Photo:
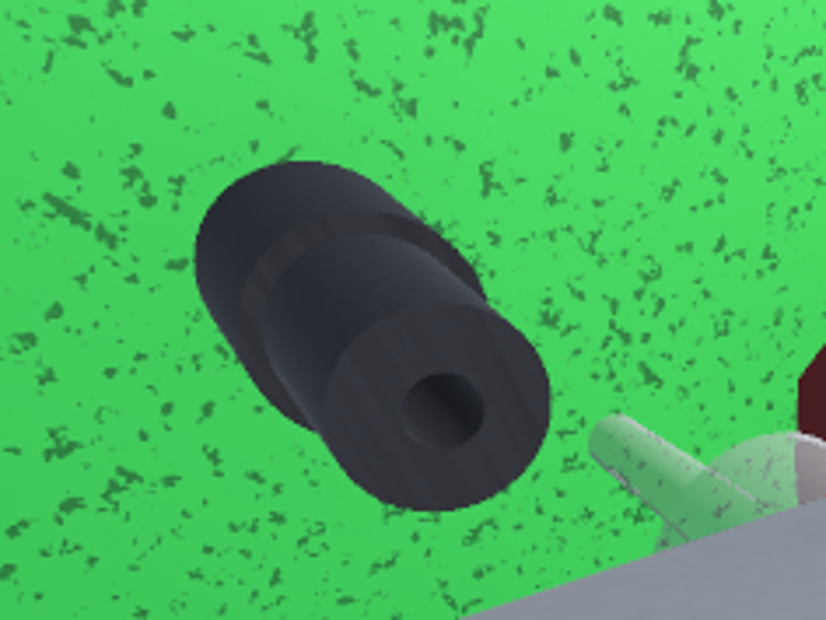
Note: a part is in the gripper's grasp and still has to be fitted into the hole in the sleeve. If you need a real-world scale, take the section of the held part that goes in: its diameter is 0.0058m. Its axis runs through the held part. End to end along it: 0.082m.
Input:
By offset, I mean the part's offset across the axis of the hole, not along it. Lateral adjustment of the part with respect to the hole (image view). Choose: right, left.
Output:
Left
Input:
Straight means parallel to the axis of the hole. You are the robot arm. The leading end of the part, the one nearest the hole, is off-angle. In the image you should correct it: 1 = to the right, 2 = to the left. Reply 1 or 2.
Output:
1
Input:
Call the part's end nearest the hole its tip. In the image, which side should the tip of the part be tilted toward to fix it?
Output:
Right
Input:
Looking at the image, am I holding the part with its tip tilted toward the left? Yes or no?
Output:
Yes
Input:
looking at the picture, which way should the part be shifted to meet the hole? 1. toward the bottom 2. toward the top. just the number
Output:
2
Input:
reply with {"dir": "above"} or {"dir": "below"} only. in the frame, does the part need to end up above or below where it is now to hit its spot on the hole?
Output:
{"dir": "above"}
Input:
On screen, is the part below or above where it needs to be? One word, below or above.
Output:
below
